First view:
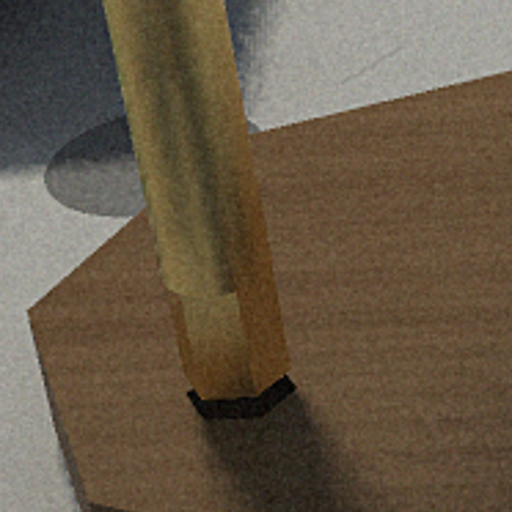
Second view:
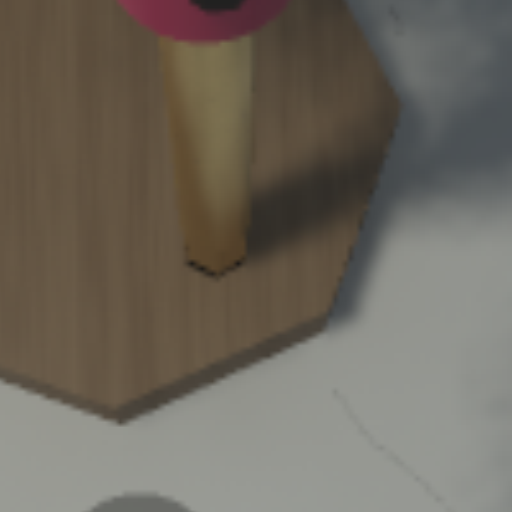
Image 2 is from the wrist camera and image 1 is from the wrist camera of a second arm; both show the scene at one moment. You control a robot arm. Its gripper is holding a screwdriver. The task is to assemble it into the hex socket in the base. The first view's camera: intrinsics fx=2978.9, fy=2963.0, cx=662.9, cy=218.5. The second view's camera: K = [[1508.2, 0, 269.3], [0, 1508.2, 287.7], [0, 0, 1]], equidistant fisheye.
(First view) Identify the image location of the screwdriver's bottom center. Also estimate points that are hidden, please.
(238, 376)

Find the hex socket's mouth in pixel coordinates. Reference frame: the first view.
(241, 391)

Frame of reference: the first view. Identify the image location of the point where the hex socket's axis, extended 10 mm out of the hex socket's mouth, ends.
(219, 282)

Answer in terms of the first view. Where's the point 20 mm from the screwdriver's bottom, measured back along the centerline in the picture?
(193, 152)

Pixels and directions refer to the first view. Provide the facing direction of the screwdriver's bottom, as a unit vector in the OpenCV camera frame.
[0.09, 0.86, 0.51]

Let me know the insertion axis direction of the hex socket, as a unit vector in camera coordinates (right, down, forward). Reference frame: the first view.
[0.09, 0.86, 0.51]

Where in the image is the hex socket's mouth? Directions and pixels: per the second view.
(215, 245)

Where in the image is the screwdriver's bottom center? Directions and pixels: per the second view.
(215, 242)

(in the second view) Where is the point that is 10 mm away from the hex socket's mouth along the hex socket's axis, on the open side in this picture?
(214, 221)

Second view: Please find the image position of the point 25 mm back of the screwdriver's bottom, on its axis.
(213, 176)

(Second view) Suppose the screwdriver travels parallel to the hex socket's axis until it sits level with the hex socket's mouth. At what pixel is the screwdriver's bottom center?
(215, 245)

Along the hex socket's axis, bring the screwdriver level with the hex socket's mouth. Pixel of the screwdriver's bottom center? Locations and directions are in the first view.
(241, 391)

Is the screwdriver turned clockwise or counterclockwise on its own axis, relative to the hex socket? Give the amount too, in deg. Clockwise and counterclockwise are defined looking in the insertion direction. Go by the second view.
0°

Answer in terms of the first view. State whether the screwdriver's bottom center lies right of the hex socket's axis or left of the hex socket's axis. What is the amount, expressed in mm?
0 mm
